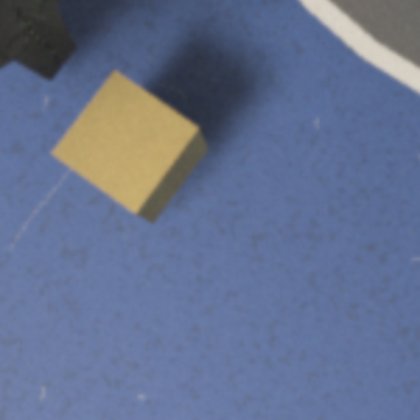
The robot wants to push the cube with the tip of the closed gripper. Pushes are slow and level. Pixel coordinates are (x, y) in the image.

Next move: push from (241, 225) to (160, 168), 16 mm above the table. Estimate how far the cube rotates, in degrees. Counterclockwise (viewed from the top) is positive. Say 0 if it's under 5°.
0
